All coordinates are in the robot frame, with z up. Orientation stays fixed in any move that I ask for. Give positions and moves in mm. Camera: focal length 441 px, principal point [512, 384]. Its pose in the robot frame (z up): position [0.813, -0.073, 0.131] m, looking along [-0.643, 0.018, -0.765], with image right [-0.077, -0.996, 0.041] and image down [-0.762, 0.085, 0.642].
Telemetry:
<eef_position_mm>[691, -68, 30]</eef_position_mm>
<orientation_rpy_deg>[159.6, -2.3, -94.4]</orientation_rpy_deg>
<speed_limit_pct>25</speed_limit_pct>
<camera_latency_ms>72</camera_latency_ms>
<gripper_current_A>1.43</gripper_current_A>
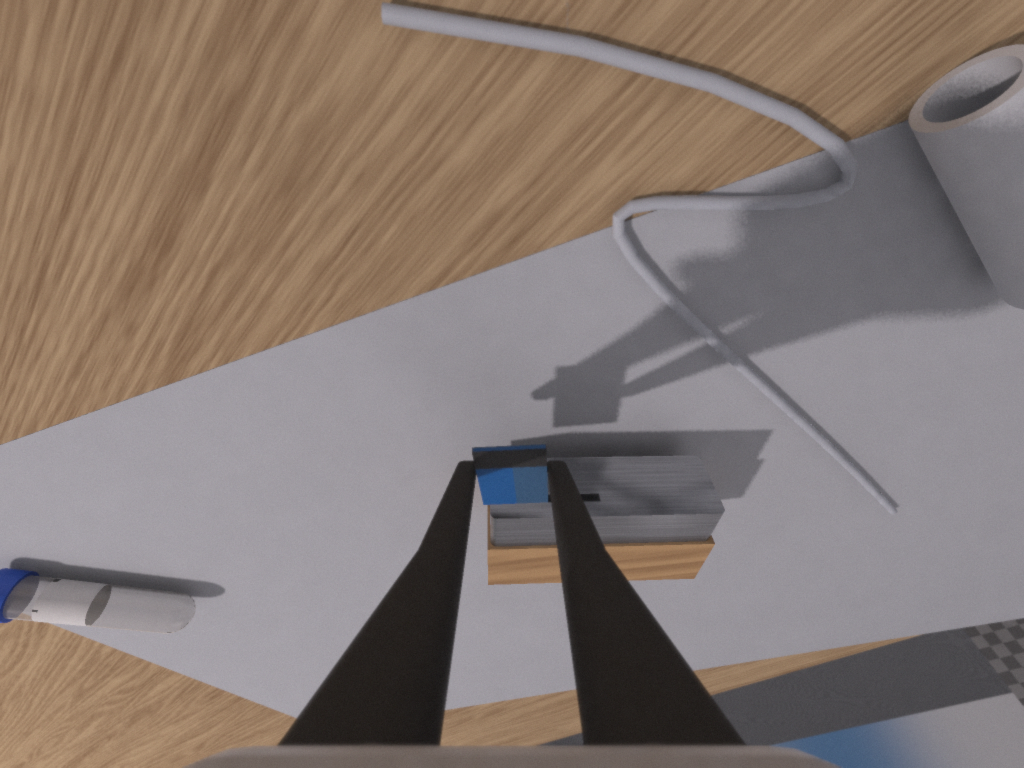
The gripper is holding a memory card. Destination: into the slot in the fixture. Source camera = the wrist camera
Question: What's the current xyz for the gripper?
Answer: [691, -68, 30]
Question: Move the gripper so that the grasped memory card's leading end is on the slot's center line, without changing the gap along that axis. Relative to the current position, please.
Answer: [-2, -20, -5]
